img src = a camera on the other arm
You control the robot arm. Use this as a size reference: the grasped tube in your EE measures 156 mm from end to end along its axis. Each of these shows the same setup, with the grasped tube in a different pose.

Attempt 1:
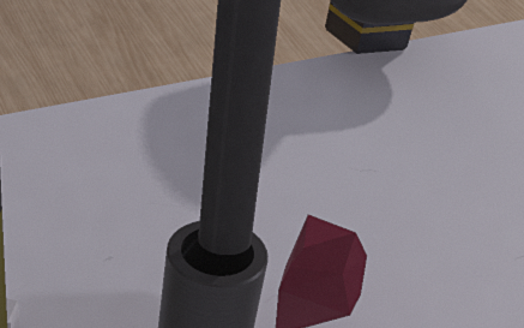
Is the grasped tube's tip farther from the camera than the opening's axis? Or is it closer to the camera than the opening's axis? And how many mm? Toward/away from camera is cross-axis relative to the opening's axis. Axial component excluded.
Farther, 2.0 mm
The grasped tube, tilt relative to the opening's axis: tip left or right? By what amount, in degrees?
Right, 3 degrees
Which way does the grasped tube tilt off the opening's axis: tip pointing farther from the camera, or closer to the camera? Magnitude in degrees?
Closer, 7 degrees
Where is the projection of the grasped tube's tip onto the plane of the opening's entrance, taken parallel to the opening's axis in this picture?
(223, 244)

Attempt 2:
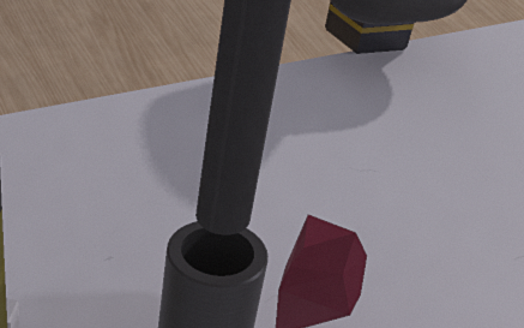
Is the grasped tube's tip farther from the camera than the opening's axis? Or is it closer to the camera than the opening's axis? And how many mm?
0.0 mm
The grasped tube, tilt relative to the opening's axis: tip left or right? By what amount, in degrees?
0 degrees
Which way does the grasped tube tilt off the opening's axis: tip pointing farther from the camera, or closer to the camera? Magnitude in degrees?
0 degrees
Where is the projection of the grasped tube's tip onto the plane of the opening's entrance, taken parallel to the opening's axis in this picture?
(217, 250)

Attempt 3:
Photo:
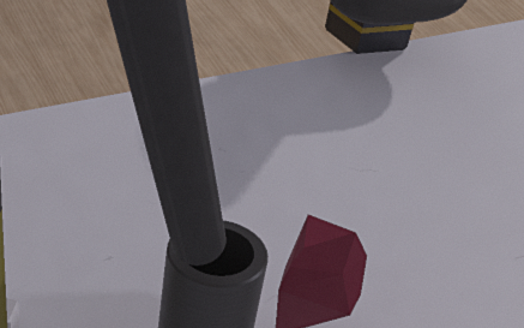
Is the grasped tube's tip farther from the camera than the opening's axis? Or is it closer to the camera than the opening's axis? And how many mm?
Closer, 2.4 mm
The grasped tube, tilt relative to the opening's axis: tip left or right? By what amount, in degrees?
Right, 10 degrees
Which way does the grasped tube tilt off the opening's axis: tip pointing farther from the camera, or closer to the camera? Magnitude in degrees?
Farther, 21 degrees
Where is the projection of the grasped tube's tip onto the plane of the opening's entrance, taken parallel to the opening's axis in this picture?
(196, 257)

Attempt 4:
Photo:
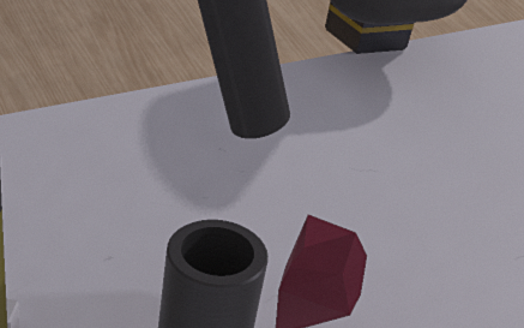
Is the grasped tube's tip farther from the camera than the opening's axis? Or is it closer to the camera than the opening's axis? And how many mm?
Closer, 0.8 mm
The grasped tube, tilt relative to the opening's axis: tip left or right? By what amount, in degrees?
Right, 19 degrees
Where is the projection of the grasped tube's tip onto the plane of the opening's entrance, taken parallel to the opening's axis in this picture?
(235, 256)

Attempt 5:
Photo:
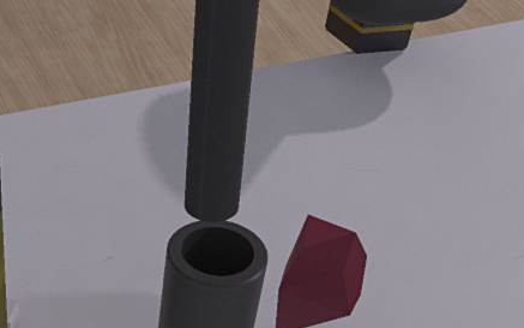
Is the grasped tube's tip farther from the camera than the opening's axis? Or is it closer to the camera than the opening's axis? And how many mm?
Farther, 1.6 mm
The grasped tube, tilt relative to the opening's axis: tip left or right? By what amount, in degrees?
Right, 3 degrees
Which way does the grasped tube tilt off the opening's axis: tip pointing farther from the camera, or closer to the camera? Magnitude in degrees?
Closer, 4 degrees
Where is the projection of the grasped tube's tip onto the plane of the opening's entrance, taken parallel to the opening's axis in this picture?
(205, 243)

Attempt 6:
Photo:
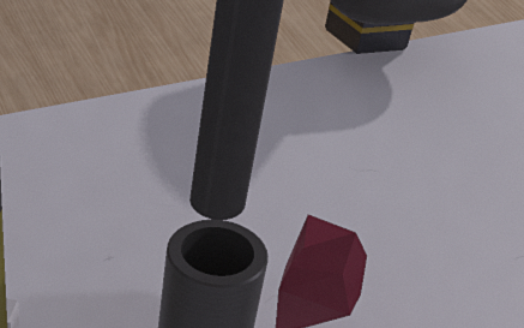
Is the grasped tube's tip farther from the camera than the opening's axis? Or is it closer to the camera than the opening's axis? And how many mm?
Closer, 1.0 mm
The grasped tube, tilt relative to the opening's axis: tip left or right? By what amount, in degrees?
0 degrees
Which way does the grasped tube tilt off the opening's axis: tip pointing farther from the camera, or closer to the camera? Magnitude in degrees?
Farther, 1 degree
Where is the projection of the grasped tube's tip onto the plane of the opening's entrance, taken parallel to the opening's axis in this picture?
(209, 253)

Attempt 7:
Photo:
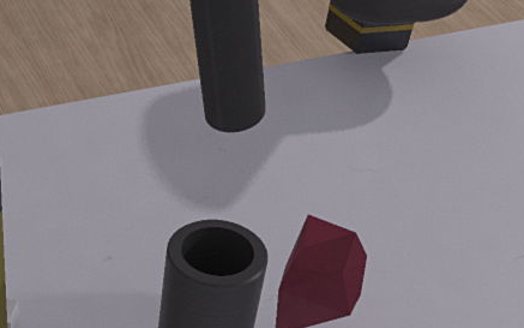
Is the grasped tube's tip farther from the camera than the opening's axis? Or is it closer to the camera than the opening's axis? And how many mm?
Closer, 1.6 mm
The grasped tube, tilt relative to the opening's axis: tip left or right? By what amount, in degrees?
Right, 11 degrees
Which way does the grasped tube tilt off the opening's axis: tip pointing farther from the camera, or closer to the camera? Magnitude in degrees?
Farther, 8 degrees
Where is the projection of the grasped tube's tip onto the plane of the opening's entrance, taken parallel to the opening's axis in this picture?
(212, 256)

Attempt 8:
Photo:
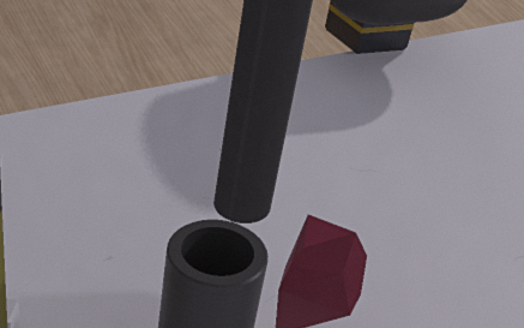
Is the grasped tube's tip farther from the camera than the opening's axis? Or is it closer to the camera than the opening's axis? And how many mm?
Closer, 3.5 mm
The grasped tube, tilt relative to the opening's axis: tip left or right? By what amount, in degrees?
0 degrees
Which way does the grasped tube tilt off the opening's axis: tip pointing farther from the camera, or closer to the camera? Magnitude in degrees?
0 degrees
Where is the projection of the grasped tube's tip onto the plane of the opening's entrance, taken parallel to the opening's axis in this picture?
(231, 265)
